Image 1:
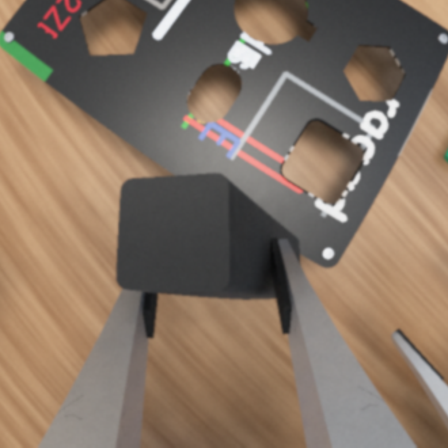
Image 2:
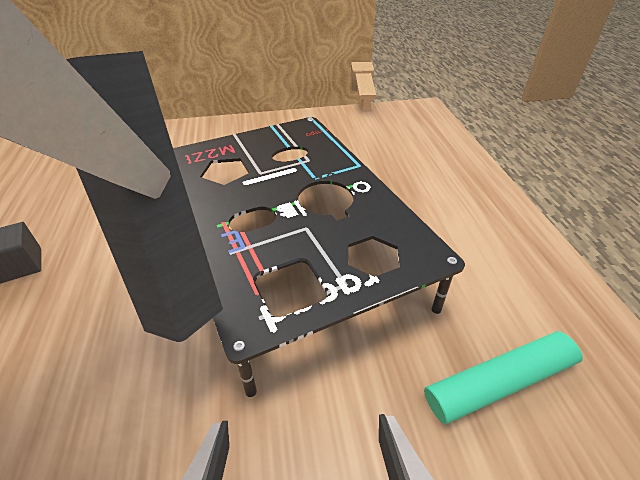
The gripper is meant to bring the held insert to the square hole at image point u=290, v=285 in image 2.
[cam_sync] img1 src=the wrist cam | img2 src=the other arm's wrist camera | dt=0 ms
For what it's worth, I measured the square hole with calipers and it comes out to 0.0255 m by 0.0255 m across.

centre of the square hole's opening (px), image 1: (324, 162)
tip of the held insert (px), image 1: (268, 268)
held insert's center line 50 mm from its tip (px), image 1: (230, 254)
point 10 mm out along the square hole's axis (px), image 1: (330, 159)
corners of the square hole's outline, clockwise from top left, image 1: (313, 116), (368, 150), (335, 208), (278, 173)
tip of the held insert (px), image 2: (184, 318)
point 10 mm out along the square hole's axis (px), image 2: (289, 270)
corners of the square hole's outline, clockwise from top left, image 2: (252, 275), (305, 257), (330, 296), (273, 318)
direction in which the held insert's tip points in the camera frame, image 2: [0.16, 0.90, 0.41]
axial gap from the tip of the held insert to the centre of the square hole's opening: 6 mm
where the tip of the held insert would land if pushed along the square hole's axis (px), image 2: (187, 328)
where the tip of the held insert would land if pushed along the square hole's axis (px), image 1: (266, 266)
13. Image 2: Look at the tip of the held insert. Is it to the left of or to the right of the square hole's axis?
left
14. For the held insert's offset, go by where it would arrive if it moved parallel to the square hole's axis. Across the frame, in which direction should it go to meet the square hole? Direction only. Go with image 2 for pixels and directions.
right
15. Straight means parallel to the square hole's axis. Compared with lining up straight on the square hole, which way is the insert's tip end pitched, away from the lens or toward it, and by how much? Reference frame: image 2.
Toward the lens, 20.8°
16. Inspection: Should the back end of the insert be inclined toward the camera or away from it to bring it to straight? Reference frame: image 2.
The back end should be inclined 20.8° toward the camera.
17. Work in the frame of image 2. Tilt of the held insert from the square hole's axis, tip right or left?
right
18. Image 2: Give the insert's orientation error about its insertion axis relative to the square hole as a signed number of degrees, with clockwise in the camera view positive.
-34.9°
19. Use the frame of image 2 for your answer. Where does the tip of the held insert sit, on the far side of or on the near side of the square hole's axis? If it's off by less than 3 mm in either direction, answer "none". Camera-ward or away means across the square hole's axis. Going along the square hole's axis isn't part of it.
near side
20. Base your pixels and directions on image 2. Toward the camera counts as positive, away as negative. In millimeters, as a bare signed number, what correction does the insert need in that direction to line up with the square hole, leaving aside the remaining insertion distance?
-9
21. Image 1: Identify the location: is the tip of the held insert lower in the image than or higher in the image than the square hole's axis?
lower
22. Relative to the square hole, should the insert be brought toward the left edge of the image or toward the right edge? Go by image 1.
It should be brought toward the right edge.
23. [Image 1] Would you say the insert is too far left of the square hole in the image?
Yes
